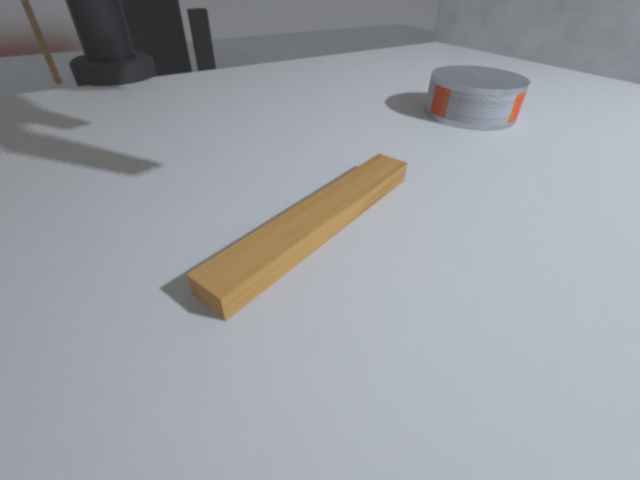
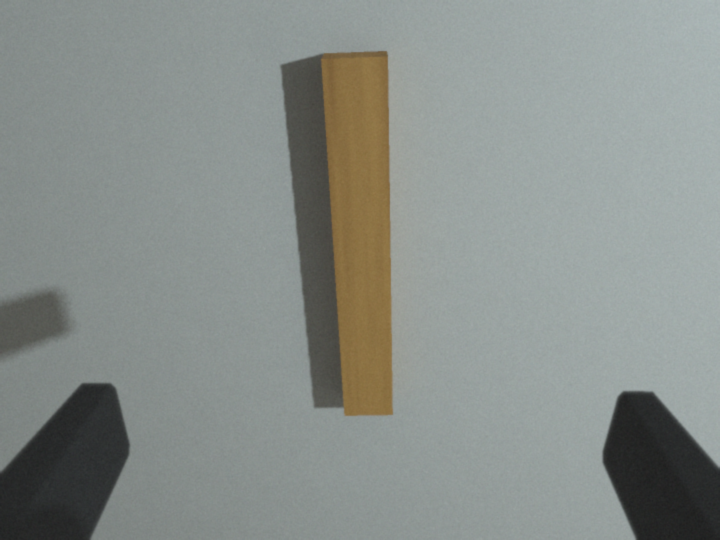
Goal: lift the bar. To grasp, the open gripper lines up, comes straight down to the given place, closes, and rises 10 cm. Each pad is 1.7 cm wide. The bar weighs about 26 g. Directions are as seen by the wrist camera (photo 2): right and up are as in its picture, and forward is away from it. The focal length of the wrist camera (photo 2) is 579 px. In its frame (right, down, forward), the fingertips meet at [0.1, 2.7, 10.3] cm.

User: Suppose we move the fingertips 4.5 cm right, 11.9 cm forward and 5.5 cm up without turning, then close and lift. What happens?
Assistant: A finger hits the bar on the way in.

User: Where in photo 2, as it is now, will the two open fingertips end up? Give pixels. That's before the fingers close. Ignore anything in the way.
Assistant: [365, 196] and [592, 198]

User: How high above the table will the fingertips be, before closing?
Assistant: 0.2 cm

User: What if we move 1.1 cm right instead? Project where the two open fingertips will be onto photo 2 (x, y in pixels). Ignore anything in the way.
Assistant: [183, 418] and [670, 426]

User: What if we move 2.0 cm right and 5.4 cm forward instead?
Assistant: [277, 366] and [597, 371]
